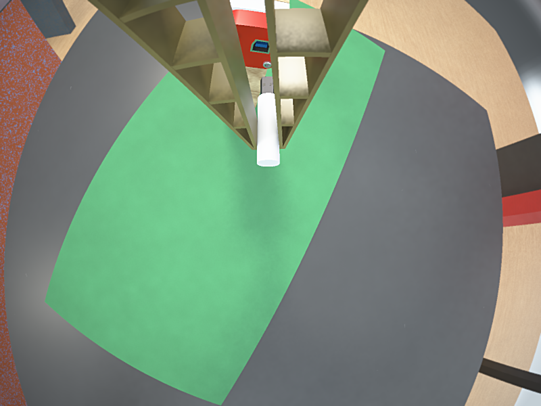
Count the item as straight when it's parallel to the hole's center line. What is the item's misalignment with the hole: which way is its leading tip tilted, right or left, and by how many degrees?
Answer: Left, 3 degrees
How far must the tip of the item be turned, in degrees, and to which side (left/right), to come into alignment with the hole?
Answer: 3 degrees, right
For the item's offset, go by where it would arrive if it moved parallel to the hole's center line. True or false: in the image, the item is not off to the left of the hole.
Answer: True
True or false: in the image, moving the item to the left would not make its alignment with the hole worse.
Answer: True
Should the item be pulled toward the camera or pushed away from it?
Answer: pulled
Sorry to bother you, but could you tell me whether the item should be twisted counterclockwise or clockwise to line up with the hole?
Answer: Clockwise
